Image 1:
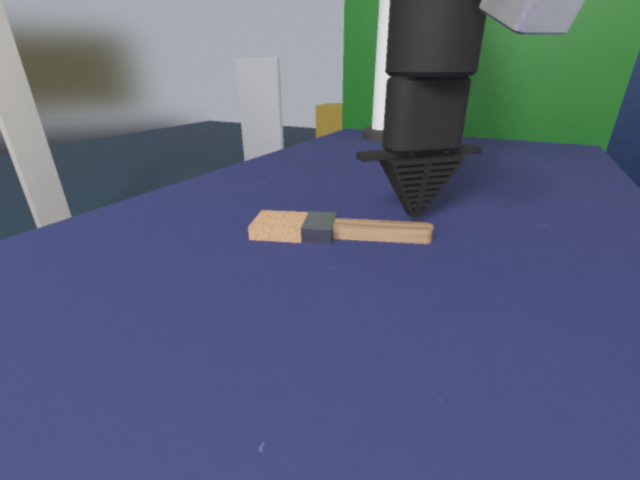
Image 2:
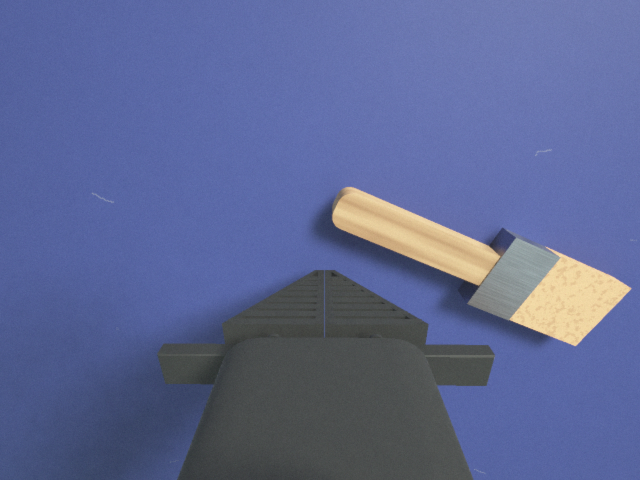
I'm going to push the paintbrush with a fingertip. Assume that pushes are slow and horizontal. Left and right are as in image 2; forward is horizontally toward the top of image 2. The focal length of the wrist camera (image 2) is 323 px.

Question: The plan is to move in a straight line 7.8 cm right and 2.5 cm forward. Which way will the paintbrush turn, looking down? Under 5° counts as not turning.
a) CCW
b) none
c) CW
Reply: c

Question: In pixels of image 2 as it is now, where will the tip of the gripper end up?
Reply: (485, 235)

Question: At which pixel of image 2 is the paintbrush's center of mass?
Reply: (493, 269)

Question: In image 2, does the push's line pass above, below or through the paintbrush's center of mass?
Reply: Above it
